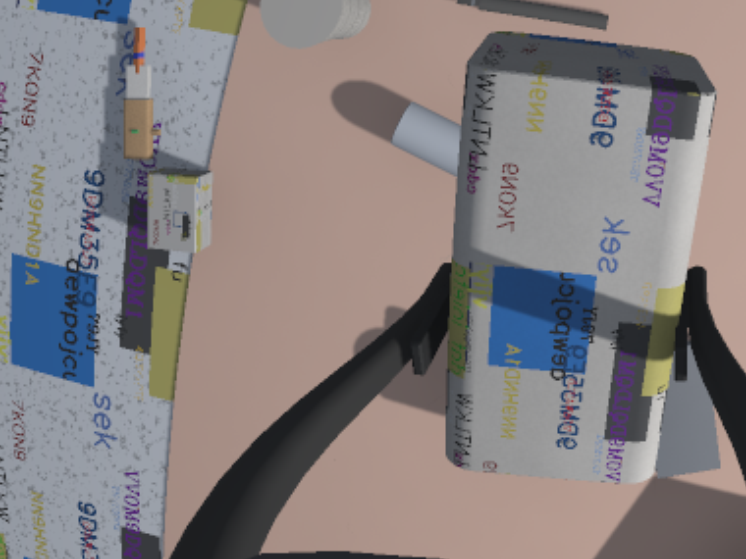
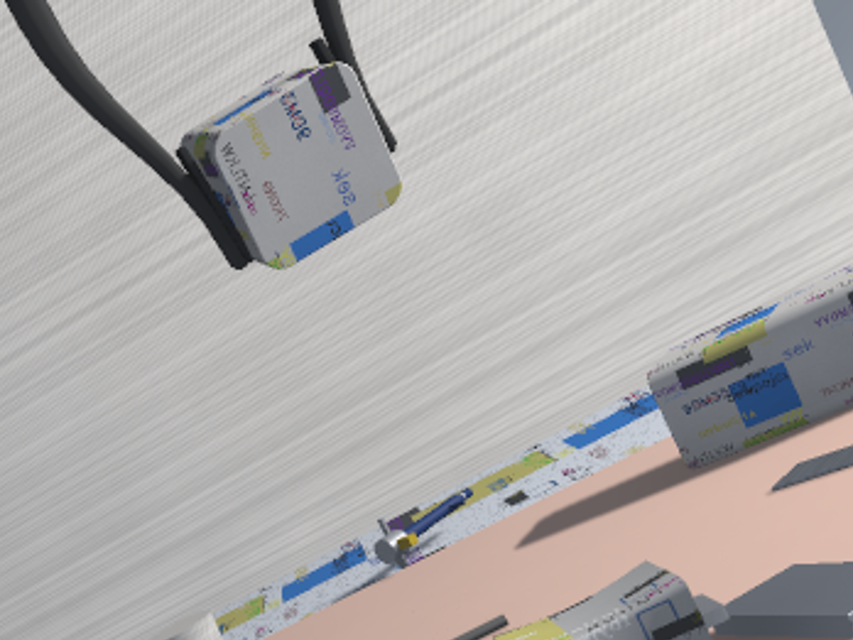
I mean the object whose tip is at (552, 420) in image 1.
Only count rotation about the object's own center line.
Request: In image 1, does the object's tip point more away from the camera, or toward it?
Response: Away

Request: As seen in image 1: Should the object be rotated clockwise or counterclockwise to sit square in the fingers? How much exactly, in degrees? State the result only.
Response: Clockwise, 6 degrees
